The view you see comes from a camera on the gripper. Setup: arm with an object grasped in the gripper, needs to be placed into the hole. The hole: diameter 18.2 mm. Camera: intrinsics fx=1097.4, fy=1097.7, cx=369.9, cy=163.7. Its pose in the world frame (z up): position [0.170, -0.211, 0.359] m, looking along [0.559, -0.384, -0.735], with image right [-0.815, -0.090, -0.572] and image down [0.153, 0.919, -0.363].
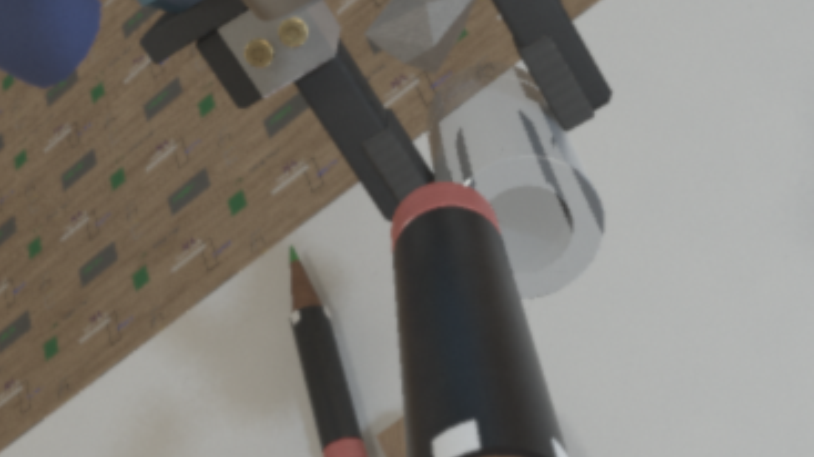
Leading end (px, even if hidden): (443, 229)
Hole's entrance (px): (524, 230)
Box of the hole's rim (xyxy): [476, 185, 573, 272]
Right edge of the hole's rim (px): (572, 218)
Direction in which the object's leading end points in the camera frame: [-0.01, -0.35, 0.94]
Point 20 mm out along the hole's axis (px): (541, 282)
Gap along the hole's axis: 27.9 mm
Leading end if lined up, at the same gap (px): (549, 305)
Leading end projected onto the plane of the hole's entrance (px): (432, 161)
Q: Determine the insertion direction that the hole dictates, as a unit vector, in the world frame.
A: [0.47, -0.71, -0.53]
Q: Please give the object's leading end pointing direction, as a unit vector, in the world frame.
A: [0.48, -0.68, -0.56]
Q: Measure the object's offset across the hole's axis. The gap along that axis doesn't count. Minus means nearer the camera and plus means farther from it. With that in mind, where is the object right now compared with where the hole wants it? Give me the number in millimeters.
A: -18.2 mm
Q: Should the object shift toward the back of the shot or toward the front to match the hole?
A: Toward the back
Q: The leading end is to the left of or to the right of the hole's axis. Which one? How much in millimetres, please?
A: 13.4 mm left
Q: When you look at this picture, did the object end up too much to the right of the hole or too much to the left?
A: left
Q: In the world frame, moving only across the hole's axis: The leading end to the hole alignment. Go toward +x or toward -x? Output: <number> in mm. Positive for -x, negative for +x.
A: 9.2
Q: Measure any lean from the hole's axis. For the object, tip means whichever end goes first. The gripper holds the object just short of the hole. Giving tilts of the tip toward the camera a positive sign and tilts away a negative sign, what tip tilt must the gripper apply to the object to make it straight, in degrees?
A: +2.6°
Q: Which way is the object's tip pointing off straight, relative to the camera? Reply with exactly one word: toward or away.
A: away
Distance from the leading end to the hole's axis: 22.6 mm
